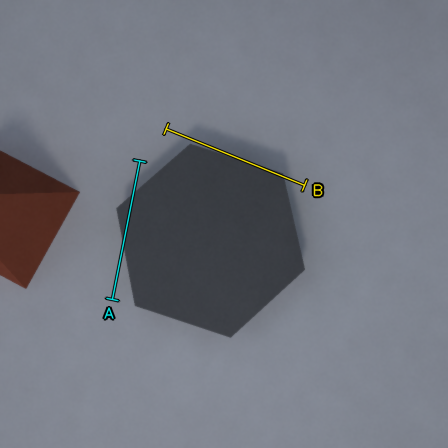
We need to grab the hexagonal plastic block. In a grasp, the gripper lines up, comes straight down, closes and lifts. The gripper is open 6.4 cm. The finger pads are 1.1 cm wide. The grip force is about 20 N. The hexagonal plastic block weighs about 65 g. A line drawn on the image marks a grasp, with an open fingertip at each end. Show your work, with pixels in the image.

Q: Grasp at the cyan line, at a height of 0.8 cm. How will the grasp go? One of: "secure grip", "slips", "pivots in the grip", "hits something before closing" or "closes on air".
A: Open fingertips: [112, 299] and [139, 161]
Way in: clear.
The fingers overlap it by 0.6 cm from their tips.
They meet a corner or a slope.
That's too steep for friction to hold.
Answer: slips
